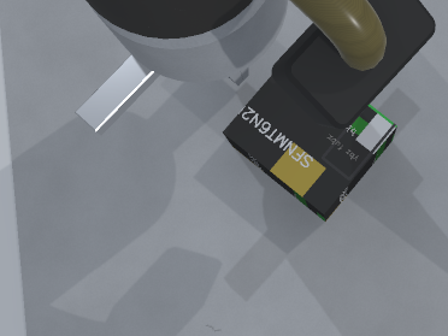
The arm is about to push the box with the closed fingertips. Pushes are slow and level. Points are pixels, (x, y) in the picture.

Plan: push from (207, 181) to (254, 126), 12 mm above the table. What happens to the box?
It slides, and turns clockwise by about 20° (seen from above).
